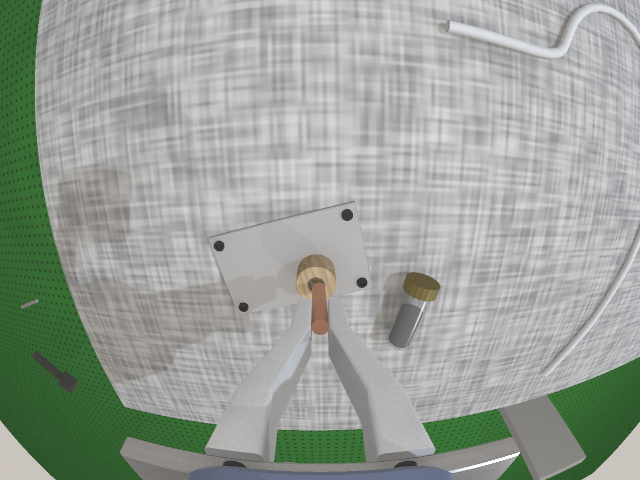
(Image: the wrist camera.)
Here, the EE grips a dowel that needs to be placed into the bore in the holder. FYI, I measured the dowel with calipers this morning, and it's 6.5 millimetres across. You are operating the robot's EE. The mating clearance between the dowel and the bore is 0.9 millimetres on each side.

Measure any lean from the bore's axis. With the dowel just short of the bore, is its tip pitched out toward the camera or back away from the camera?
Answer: Back away from the camera

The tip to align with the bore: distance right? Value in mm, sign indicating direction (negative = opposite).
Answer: -1.4

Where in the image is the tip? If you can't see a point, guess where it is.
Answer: x=318, y=288

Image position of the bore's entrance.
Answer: x=315, y=285

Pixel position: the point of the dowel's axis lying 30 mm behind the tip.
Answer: x=319, y=316

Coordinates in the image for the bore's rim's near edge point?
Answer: x=316, y=278

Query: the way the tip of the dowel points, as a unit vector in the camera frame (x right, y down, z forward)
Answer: [-0.02, -0.22, 0.98]

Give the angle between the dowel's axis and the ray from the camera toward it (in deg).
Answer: 22°

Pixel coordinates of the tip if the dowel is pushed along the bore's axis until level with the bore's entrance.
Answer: x=318, y=285

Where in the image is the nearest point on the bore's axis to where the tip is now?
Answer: x=315, y=288

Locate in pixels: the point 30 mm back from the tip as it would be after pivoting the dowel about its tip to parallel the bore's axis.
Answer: x=318, y=325

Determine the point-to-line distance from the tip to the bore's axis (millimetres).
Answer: 1.4 mm
